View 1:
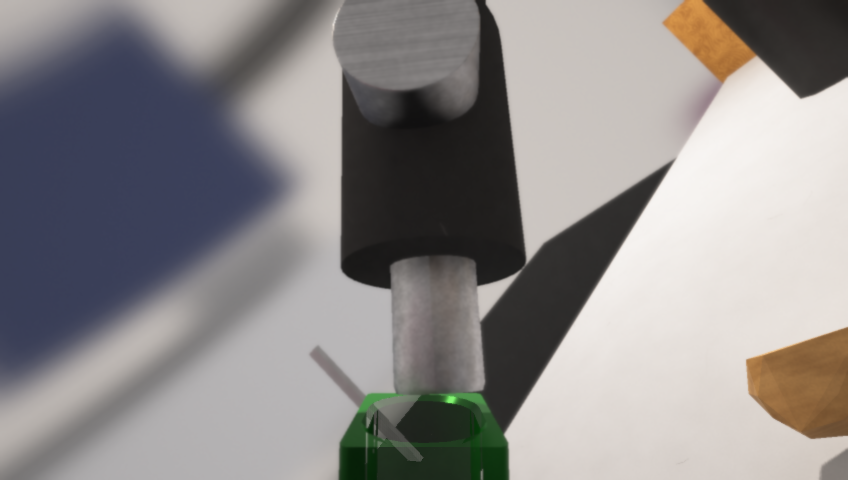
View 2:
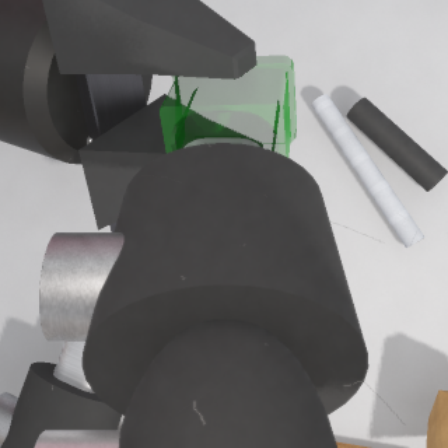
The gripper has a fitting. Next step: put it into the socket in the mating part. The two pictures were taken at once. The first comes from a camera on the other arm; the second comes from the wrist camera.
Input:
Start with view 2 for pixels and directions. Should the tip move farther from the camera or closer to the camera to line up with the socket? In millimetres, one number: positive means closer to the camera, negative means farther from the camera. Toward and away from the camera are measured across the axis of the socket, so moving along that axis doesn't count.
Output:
3
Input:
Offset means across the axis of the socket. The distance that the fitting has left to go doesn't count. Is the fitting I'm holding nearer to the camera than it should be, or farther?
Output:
It's farther than it should be.
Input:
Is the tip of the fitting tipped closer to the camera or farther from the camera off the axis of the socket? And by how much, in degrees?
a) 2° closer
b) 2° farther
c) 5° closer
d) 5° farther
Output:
d
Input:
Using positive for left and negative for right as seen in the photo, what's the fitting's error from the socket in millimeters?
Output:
-1 mm
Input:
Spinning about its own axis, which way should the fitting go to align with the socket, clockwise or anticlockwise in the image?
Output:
It should go anticlockwise.
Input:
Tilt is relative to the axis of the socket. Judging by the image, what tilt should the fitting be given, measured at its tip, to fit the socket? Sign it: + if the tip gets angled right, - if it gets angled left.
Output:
8°
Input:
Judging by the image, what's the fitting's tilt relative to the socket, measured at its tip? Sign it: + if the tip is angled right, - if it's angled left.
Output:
-8°
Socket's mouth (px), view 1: (424, 414)
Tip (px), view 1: (441, 389)
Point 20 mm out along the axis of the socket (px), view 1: (424, 294)
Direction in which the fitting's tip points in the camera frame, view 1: [0.05, 0.96, -0.28]
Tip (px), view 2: (222, 162)
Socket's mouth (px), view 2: (223, 144)
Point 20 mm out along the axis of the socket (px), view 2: (211, 189)
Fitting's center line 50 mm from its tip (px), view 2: (224, 298)
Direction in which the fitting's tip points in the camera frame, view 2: [0.00, -0.42, 0.91]
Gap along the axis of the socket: 4 mm
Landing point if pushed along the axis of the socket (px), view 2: (224, 154)
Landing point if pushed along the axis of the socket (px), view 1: (441, 414)
